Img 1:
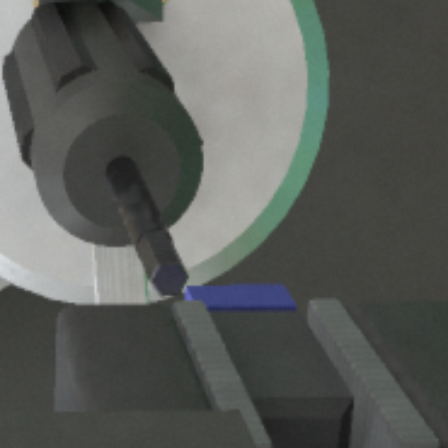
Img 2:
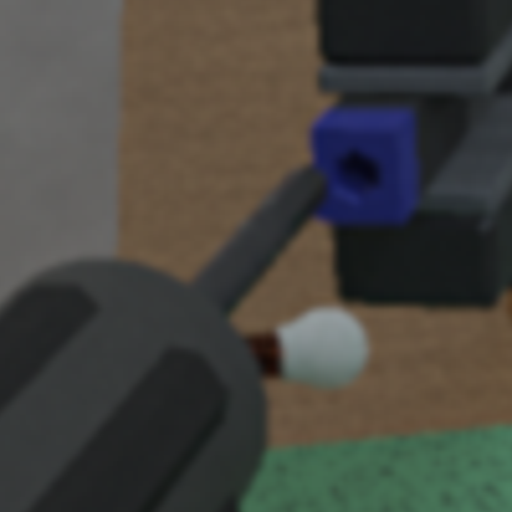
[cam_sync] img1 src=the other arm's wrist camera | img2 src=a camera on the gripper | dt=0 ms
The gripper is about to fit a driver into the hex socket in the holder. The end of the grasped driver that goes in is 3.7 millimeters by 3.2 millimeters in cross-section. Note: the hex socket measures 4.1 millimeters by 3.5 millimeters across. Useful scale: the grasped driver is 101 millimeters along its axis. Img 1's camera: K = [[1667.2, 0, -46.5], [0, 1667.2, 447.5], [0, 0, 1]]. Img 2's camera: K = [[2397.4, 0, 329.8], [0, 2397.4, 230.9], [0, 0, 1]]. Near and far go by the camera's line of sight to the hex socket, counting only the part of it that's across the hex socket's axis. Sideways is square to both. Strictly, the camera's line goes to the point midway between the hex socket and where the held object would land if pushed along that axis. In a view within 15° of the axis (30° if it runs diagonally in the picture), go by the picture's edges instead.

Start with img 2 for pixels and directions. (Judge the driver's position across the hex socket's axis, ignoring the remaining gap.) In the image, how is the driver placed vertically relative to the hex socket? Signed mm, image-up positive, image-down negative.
+3.5 mm
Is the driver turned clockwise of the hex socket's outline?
Yes.
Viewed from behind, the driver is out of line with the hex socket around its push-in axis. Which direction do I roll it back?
Counterclockwise
